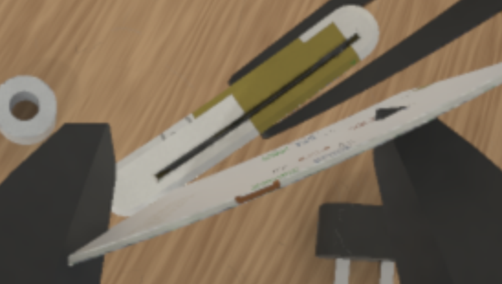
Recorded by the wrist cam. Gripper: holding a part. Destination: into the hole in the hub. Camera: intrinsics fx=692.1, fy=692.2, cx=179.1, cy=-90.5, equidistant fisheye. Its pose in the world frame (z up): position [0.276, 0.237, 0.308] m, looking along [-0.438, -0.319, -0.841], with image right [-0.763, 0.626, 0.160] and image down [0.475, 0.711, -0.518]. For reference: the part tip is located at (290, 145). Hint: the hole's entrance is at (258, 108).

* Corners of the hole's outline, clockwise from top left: (156, 172), (354, 33), (358, 39), (160, 179)
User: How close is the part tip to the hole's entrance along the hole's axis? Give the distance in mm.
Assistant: Hard to tell when looking along the axis: probably 0 to 10 mm. A side view would settle it.
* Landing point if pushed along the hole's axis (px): (290, 145)
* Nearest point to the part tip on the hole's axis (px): (258, 108)
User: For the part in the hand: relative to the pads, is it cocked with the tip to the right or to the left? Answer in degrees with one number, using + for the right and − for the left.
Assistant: +3
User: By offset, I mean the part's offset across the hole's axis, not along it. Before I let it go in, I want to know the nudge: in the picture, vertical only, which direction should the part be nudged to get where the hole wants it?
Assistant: Up
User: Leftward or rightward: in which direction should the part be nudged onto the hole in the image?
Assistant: Leftward
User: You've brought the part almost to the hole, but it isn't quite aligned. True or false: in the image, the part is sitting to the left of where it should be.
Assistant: False
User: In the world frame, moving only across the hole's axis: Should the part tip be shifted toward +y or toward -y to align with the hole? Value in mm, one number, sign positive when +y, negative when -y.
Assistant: -11
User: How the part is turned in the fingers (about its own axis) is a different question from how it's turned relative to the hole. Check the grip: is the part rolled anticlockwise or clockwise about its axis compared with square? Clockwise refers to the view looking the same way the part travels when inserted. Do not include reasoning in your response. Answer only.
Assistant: Anticlockwise
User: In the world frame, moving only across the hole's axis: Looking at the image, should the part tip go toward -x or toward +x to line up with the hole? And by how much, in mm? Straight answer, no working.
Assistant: 0 mm
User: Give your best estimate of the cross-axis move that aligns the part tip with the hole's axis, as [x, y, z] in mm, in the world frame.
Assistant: [0.0, -10.7, 0.0]
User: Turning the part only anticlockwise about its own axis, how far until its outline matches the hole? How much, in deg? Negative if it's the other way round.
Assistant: +12
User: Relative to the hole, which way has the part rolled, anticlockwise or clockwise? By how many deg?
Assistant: Clockwise, 12 degrees
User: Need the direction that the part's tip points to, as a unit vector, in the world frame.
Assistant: [-0.37, 0.00, -0.93]
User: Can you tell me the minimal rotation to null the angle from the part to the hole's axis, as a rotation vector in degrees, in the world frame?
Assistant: [0, 0, 0]
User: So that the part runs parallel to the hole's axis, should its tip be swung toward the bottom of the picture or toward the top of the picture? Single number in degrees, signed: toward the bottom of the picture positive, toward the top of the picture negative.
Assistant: 0
